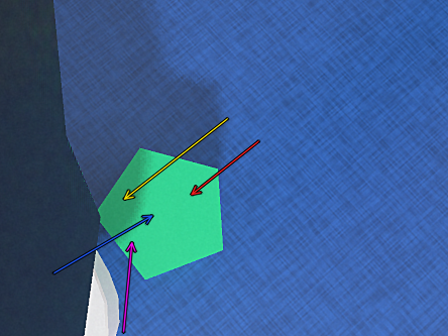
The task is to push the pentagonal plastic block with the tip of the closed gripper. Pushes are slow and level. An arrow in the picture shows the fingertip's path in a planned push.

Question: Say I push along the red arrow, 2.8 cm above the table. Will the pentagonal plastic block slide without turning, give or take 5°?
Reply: Yes
